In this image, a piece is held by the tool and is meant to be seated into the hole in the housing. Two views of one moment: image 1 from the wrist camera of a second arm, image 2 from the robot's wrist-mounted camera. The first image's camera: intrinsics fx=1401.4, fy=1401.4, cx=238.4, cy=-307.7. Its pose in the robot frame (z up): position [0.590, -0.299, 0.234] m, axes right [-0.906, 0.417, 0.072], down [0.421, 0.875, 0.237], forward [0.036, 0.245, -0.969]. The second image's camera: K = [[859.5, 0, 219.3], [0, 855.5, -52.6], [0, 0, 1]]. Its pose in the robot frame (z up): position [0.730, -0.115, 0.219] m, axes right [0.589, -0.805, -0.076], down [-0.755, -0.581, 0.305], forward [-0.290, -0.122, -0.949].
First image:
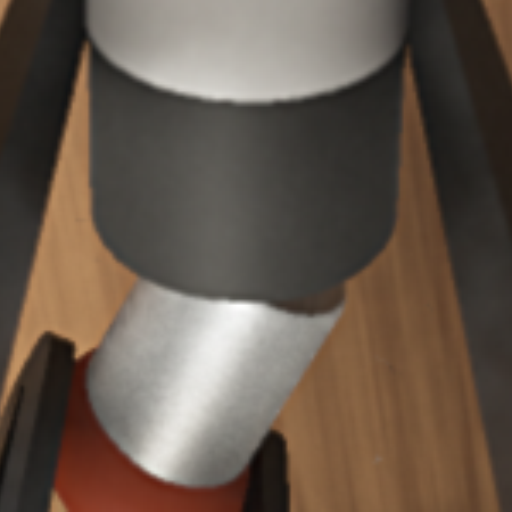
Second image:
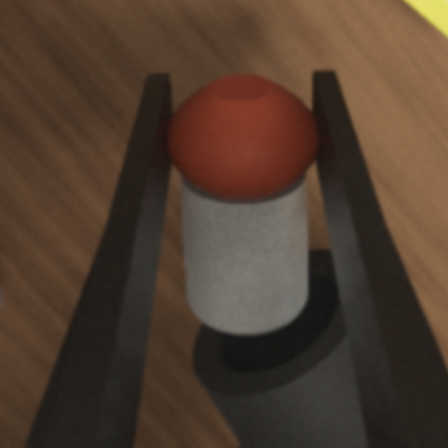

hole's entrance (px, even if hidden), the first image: (243, 198)
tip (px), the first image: (267, 245)
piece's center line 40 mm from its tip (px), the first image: (137, 460)
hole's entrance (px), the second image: (276, 316)
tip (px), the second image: (246, 295)
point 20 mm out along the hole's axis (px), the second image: (232, 242)
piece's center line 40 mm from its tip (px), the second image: (242, 123)
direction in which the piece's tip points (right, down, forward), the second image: [0.03, 0.97, 0.25]
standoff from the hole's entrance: 0.007 m
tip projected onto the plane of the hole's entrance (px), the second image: (262, 321)
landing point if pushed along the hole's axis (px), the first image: (268, 197)
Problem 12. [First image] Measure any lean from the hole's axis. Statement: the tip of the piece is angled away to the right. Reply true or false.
true
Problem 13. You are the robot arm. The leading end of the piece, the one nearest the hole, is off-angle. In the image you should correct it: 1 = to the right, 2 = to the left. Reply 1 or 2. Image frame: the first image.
2
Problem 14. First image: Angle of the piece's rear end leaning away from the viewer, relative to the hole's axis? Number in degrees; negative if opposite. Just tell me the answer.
-1
